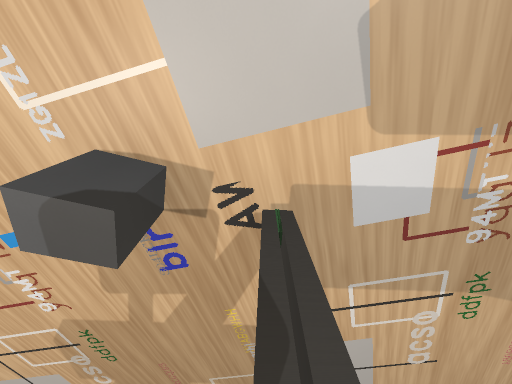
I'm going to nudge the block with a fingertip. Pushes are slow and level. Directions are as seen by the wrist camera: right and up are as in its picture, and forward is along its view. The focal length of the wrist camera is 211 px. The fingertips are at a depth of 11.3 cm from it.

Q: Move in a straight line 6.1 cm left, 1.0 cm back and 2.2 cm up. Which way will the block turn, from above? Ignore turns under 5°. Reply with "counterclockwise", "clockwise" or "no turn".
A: counterclockwise

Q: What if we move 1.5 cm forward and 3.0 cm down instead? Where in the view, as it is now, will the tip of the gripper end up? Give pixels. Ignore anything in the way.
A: (273, 266)
